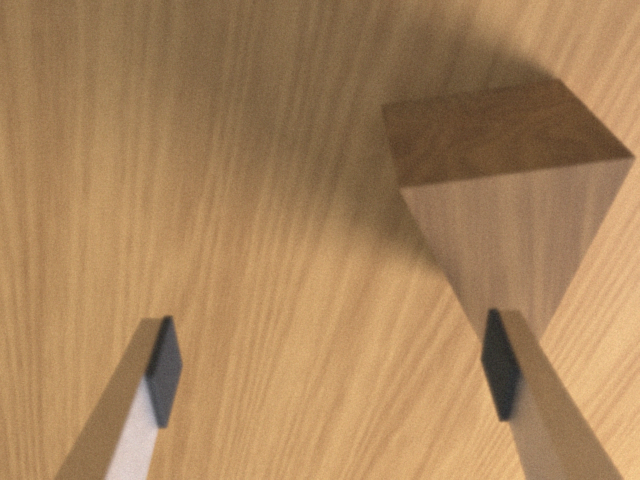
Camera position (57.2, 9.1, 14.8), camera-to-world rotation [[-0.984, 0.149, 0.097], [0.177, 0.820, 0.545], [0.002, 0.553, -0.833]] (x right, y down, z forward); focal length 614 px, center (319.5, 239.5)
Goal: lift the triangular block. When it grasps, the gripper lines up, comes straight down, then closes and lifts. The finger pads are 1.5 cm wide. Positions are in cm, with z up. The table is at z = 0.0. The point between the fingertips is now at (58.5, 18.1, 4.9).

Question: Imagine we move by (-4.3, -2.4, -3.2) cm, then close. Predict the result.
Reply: It's held firmly, and lifts cleanly.

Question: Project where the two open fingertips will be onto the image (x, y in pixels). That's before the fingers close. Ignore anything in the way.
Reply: (353, 145) and (638, 138)

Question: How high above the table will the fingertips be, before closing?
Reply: 1.6 cm
